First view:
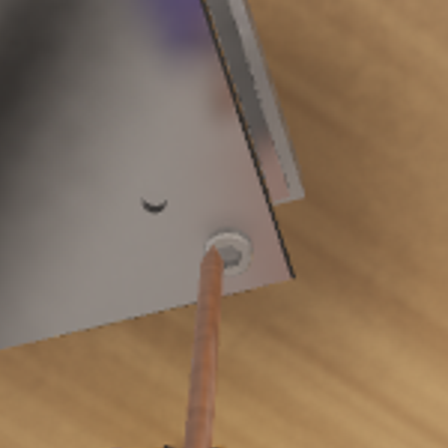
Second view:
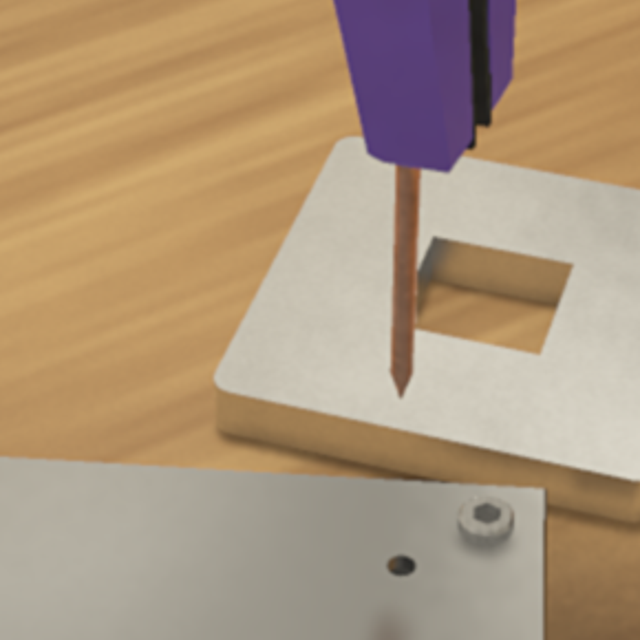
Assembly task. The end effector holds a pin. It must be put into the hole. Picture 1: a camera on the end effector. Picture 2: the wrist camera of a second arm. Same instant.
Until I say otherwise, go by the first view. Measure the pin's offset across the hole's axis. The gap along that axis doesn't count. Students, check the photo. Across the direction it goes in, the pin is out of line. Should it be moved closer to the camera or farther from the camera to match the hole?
Farther
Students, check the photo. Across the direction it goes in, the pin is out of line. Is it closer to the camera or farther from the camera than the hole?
Closer
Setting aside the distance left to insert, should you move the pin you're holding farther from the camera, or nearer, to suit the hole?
Farther
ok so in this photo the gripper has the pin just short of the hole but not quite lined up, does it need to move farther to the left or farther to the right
farther to the left
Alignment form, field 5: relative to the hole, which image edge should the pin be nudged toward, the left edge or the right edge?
Left edge
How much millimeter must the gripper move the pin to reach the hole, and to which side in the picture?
5.9 mm to the left
